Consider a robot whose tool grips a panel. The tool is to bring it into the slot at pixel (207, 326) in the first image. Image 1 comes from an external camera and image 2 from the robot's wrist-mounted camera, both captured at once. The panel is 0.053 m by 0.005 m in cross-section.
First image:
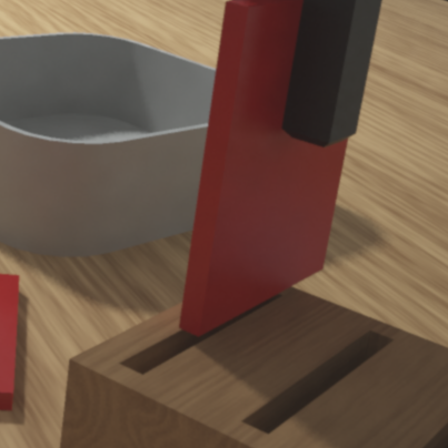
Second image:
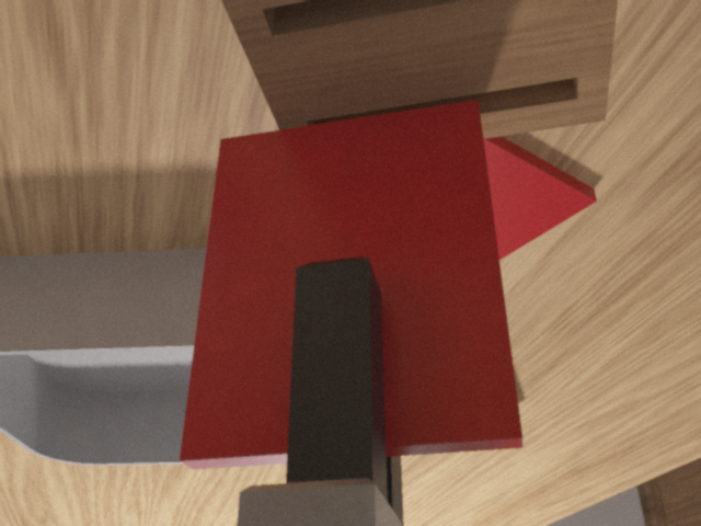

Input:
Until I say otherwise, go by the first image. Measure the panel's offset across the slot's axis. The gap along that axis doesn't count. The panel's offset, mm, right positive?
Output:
9.3 mm
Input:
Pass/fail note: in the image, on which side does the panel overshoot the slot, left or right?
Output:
Right
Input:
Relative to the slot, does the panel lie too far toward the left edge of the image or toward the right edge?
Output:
It lies too far toward the right edge.
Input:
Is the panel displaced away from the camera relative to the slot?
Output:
Yes
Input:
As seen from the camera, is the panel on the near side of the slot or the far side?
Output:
far
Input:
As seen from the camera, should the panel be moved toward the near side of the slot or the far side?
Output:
near
